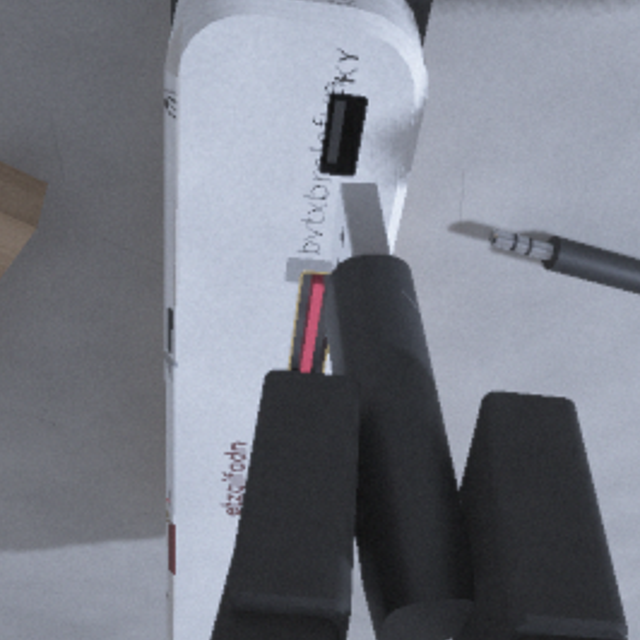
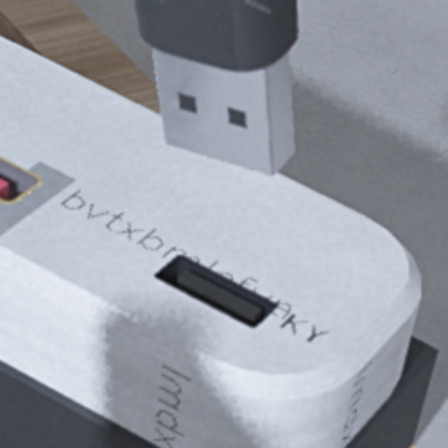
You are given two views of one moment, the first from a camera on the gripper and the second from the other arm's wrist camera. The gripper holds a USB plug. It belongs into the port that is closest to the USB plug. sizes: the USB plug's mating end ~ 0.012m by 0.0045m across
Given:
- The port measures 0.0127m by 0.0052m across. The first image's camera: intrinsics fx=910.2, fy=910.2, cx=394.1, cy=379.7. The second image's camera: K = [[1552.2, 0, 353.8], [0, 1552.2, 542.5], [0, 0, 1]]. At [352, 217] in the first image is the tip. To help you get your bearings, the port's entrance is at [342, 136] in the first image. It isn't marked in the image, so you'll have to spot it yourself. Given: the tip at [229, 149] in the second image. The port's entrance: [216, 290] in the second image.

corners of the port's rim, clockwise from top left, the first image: [329, 91], [369, 96], [355, 177], [318, 173]
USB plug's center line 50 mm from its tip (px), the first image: [422, 607]
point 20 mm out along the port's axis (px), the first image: [348, 226]
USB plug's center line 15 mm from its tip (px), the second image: [216, 6]
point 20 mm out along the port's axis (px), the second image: [238, 127]
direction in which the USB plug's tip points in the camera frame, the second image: [0.02, 0.64, 0.77]
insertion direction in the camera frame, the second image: [-0.17, 0.65, 0.74]
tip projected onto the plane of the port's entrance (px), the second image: [210, 292]
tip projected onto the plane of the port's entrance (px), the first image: [347, 138]
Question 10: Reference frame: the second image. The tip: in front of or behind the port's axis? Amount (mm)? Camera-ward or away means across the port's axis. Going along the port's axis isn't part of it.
in front, 0.5 mm
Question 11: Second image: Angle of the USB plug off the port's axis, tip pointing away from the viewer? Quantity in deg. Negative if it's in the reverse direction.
+2
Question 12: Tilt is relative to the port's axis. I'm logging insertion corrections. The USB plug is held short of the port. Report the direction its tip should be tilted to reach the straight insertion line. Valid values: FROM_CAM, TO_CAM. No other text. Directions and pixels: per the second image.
TO_CAM
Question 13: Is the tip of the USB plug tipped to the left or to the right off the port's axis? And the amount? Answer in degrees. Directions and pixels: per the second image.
right, 11 deg
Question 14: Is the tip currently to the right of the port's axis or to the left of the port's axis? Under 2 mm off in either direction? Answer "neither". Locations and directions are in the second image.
neither
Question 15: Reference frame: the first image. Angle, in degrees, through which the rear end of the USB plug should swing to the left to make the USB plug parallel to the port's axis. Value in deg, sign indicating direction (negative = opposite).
+5
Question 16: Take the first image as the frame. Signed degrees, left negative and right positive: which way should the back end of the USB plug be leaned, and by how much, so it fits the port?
-5°
